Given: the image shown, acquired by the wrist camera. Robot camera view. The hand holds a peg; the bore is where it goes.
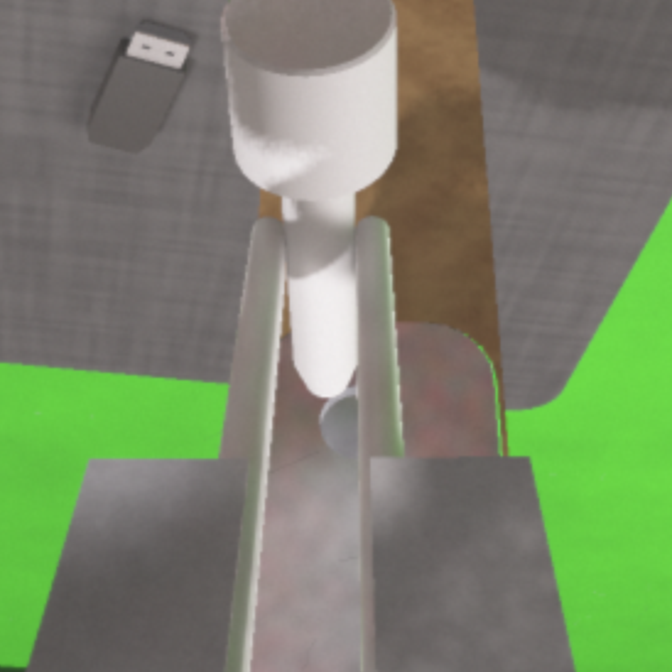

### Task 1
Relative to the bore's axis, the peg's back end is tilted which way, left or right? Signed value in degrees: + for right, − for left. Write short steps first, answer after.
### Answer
Tip at (327, 379)
50 mm back along its center line: (313, 116)
If it were straight, that would be at (319, 151)
The difference has a component of 6.0 px left
At about 8.84 px/mm, that's 6.0 / 8.84 = 0.7 mm
Its back end leans asin(0.7 / 50) = 1° that way, so its tip points right
Answer: -1
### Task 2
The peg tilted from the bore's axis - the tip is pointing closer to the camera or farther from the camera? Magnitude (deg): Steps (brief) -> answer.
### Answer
Tip at (327, 379)
50 mm back along its center line: (313, 116)
If it were straight, that would be at (319, 151)
The difference has a component of 37.0 px farther from the camera
At about 6.87 px/mm, that's 37.0 / 6.87 = 5.4 mm
Its back end leans asin(5.4 / 50) = 6° that way, so its tip points closer to the camera
Answer: 6° closer
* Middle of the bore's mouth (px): (359, 422)
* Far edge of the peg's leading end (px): (327, 362)
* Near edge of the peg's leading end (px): (327, 397)
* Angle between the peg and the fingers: 66°
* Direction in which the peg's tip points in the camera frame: [0.02, 0.77, 0.64]
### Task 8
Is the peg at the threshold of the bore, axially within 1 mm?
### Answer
No
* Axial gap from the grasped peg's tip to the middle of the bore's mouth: 12.4 mm
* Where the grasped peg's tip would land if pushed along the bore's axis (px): (328, 423)
